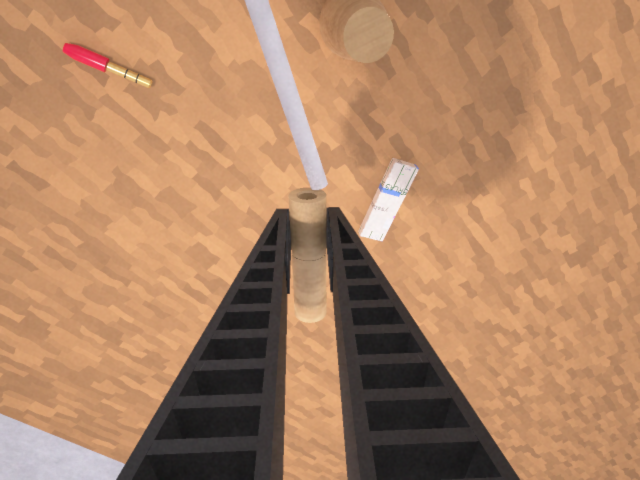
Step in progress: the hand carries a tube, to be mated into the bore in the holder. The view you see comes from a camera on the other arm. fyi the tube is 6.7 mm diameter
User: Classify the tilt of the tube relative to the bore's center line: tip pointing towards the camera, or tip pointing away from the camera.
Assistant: Away

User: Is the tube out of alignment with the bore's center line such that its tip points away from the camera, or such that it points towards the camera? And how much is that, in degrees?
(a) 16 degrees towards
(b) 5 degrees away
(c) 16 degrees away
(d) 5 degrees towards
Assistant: b

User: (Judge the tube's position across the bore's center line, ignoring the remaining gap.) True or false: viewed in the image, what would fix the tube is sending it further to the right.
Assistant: False

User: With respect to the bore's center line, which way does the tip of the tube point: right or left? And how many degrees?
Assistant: 16 degrees right

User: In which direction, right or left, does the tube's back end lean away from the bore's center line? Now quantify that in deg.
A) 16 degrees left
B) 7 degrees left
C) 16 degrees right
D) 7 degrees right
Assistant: A

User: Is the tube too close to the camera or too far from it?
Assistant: Too far

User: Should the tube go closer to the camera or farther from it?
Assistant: Closer

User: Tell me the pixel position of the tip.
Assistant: (319, 185)

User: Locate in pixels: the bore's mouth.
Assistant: (307, 195)

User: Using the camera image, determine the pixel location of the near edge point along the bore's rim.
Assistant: (307, 198)

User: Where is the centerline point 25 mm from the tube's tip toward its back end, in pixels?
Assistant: (298, 124)

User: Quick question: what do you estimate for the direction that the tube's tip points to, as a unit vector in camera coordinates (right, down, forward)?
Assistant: [0.29, 0.78, 0.55]

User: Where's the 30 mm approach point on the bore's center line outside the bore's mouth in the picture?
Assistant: (305, 113)

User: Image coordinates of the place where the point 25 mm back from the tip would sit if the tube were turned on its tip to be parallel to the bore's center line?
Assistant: (318, 119)

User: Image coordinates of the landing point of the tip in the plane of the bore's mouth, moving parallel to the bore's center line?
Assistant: (319, 189)
